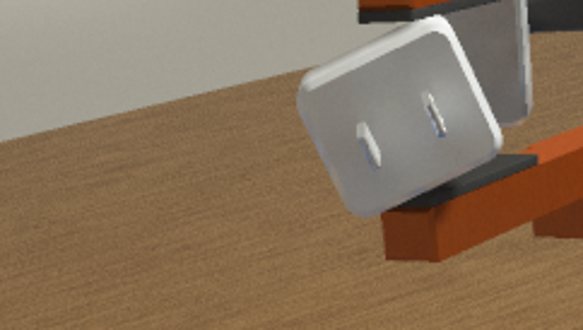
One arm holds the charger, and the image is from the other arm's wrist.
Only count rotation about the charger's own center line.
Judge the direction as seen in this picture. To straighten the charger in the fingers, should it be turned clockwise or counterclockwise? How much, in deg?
20 degrees clockwise
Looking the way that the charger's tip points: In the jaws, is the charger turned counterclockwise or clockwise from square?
Clockwise
